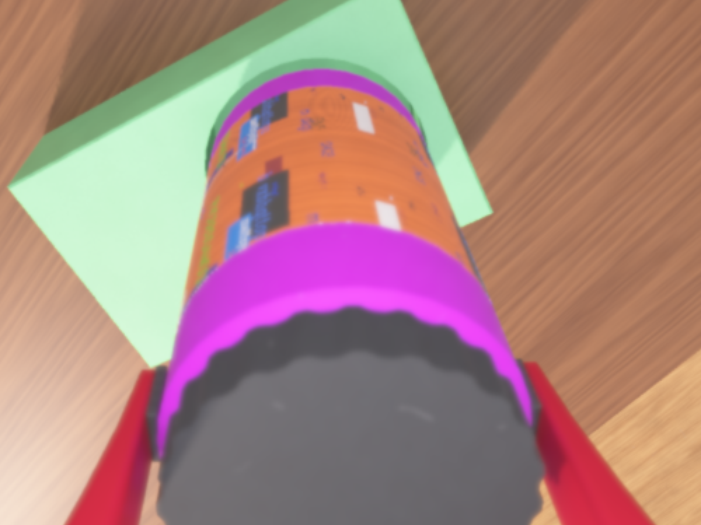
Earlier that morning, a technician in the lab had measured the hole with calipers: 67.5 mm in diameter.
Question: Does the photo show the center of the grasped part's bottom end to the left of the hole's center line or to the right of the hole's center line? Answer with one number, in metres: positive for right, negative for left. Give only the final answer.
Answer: 0.0004
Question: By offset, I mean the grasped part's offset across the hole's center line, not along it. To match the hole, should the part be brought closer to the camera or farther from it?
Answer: Farther
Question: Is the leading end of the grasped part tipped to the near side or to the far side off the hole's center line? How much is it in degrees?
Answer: 0°
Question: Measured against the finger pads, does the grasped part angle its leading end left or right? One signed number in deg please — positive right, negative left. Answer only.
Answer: 0
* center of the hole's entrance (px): [317, 170]
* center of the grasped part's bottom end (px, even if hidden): [318, 174]
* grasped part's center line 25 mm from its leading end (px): [322, 212]
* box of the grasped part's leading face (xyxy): [218, 74, 419, 261]
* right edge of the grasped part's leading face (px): [419, 164]
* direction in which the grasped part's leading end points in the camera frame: [-0.02, -0.54, 0.84]
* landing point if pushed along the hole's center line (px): [317, 164]
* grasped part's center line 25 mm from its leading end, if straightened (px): [322, 212]
